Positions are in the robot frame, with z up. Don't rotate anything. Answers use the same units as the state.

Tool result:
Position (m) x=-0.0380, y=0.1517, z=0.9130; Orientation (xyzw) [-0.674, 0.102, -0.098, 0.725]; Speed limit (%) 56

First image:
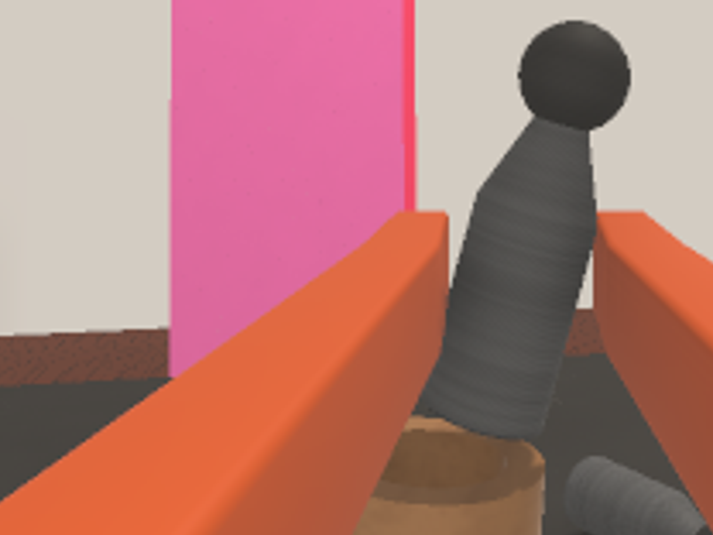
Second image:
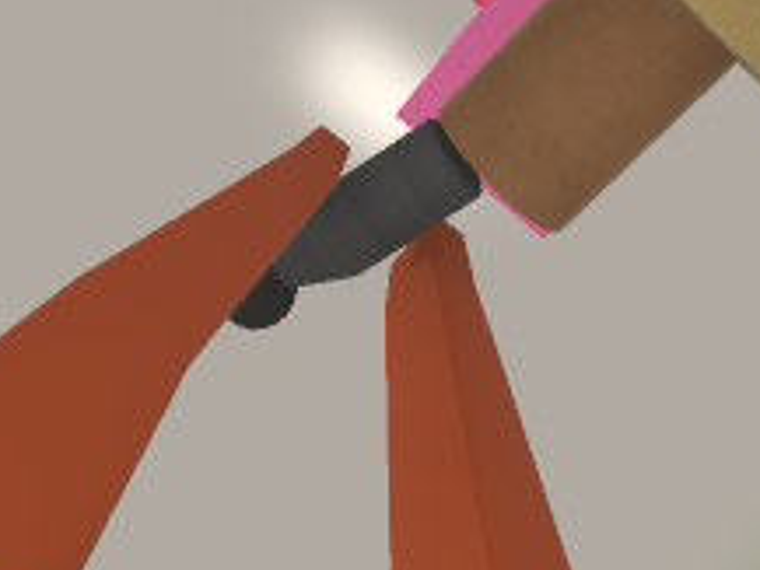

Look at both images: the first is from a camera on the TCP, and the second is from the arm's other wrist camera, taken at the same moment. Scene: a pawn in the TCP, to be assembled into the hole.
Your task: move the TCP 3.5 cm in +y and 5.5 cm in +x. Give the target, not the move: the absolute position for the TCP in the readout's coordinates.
x=0.0170, y=0.1867, z=0.9130
